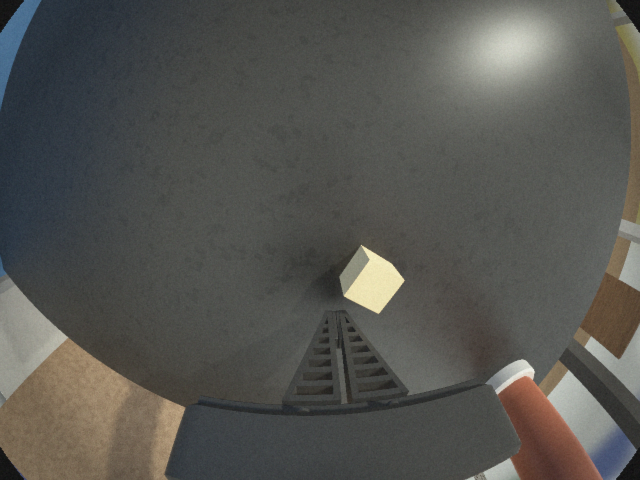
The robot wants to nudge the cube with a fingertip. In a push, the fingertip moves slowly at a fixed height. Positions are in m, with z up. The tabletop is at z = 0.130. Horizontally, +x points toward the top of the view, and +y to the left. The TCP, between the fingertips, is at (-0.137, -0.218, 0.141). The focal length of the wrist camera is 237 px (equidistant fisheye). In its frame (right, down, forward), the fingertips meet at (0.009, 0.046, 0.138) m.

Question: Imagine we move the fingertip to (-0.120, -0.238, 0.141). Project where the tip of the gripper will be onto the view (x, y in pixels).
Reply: (369, 291)

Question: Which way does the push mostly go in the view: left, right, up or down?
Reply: right

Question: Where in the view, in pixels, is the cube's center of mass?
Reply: (369, 278)

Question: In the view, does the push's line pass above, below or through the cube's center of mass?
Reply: Below it

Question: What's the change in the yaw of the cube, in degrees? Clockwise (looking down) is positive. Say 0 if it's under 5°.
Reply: -33
